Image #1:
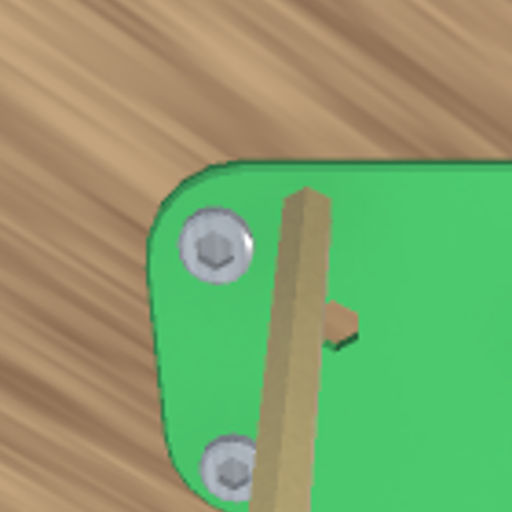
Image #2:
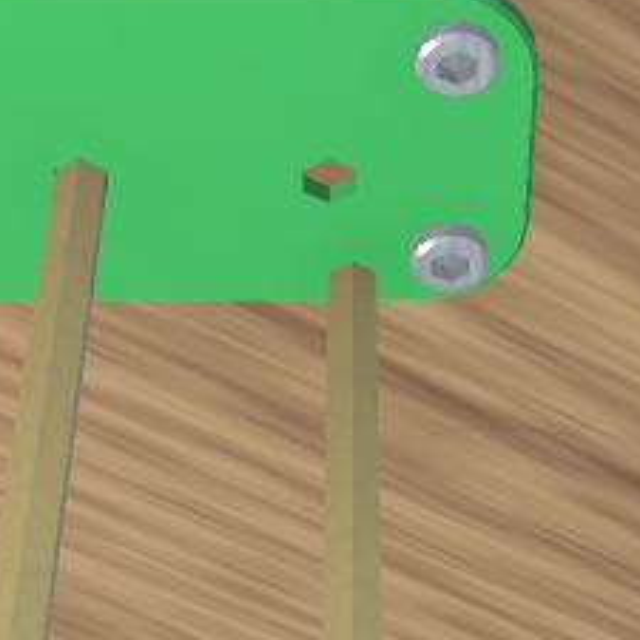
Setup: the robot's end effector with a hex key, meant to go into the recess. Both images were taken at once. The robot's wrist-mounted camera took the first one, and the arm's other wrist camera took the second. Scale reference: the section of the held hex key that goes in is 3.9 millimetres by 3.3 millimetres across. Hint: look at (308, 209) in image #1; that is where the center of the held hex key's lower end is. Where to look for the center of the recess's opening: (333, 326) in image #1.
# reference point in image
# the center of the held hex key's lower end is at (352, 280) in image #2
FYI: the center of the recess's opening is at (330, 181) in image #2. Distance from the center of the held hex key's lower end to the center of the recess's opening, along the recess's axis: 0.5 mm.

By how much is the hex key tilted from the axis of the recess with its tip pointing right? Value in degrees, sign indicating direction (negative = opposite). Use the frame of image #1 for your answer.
-2

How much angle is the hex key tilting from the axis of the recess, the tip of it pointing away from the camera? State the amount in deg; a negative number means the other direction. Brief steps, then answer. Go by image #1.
If it were straight, the hex key would be seen about 21° from end-on
It's seen about 32° from end-on
Its back end leans 32 - 21 = 11° away from the camera, so its tip points toward the camera
=> -11

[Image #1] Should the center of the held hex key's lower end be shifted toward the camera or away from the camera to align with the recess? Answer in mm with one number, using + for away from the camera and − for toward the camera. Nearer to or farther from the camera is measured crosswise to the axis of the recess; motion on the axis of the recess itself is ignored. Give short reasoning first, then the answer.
Image #1: tip at (308, 209), recess at (333, 326)
Image #2: tip at (352, 280), recess at (330, 181)
Let g be the gap along the axis, d the offset away from image #1's camera, and s the offset to the right in image #1
s ≈ -3.0 mm
In image #1 it looks -7.9 mm out along the axis: 0.42 g + 0.91 d + 0.02 s = -7.9
In image #2 it looks 6.9 mm out along the axis: 0.7 g - 0.71 d - 0.11 s = 6.9
Solving: g = 0.4 mm, d = -8.8 mm
=> 8.8

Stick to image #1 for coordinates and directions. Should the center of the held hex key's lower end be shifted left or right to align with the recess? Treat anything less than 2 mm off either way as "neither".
right
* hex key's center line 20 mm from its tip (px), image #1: (291, 380)
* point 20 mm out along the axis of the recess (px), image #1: (319, 456)
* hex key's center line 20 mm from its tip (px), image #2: (352, 477)
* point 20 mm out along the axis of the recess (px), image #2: (327, 416)
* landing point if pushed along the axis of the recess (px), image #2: (352, 276)
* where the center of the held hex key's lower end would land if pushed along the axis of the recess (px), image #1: (308, 206)
